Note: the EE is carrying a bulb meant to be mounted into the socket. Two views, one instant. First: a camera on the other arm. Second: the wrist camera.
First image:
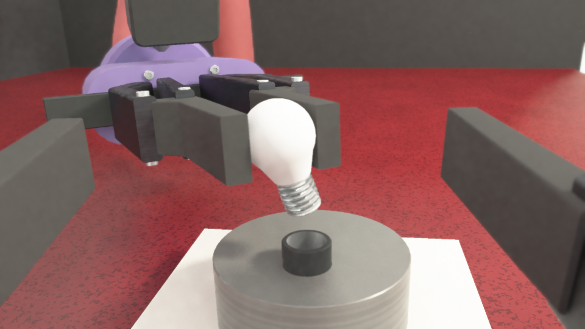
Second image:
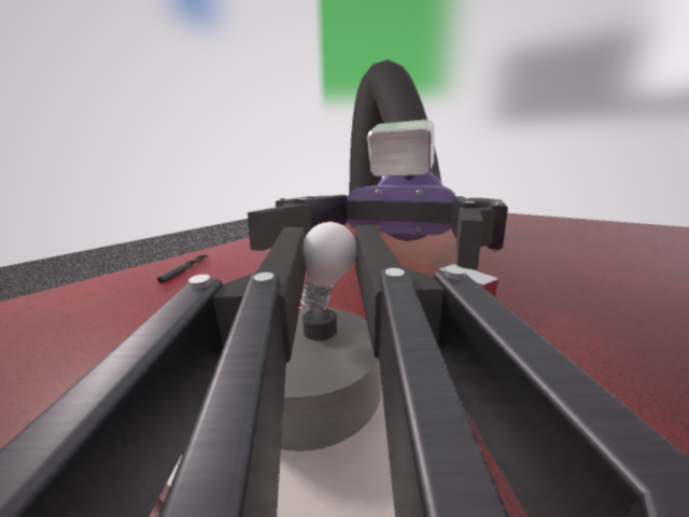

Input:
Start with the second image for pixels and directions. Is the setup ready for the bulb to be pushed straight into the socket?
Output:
Not yet. Swing the bulb's top 17.7° left and 2.5° away from the camera, pivoting on its leading end. Move the bulb 2.3 mm right and 5.3 mm away from the camera. Then push it straight in.
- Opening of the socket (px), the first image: (306, 240)
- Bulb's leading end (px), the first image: (303, 207)
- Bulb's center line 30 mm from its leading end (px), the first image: (273, 123)
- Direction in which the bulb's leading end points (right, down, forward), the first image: [0.31, 0.86, 0.40]
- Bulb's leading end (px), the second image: (313, 303)
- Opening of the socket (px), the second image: (319, 315)
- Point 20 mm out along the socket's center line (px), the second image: (317, 275)
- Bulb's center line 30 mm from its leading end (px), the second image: (333, 240)
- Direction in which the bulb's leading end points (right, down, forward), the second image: [-0.29, 0.91, 0.31]
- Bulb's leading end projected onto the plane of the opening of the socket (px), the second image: (314, 321)
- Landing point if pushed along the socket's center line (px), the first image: (304, 232)
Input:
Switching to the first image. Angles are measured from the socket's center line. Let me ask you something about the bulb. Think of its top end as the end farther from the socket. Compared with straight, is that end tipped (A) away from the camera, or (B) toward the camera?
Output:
B
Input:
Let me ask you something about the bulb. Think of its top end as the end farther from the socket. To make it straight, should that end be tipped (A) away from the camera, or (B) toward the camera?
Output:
A
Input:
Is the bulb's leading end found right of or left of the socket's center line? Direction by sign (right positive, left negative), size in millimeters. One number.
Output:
-0.6
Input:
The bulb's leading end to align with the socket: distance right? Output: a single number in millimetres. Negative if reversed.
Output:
+0.6
